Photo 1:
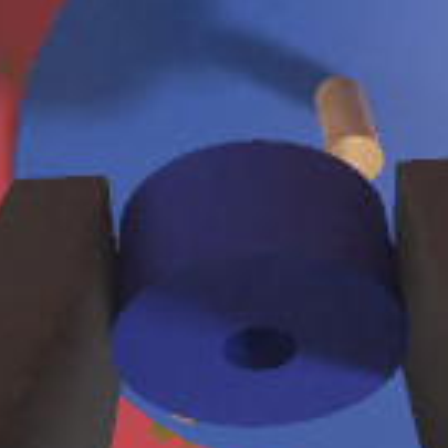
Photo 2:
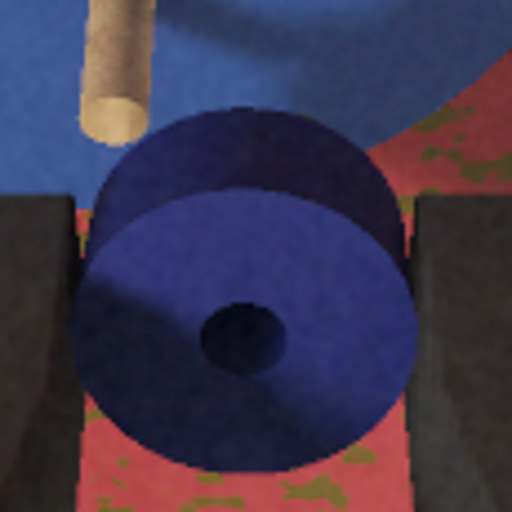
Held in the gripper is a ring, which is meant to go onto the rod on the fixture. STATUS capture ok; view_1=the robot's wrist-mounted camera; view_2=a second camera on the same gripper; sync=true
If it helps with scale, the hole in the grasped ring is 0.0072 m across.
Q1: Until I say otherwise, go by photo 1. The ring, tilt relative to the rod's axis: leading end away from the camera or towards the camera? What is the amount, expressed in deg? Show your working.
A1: Leading end at x=252, y=233
10 mm back along its center line: x=257, y=313
If it were straight, that would be at x=254, y=287
The difference has a component of 29.0 px away from the camera
At about 8.8 px/mm, that's 29.0 / 8.8 = 3.3 mm
Its rear end leans asin(3.3 / 10) = 19° that way, so its leading end points towards the camera
Answer: Towards, 19°

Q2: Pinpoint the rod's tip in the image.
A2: x=355, y=160

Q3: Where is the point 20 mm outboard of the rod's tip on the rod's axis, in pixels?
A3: x=378, y=249

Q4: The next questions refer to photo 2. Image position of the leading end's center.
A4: x=246, y=247

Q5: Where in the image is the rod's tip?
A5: x=113, y=120

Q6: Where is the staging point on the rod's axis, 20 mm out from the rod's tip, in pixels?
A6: x=101, y=289

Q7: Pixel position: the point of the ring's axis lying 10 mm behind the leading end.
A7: x=244, y=311

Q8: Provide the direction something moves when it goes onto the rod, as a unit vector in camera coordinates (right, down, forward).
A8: [0.00, -0.74, 0.67]

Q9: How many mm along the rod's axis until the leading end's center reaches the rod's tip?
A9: 15.4 mm

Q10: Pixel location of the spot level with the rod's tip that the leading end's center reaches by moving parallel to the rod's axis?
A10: x=246, y=119

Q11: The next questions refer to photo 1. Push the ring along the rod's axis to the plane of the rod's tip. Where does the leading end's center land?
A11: x=251, y=166
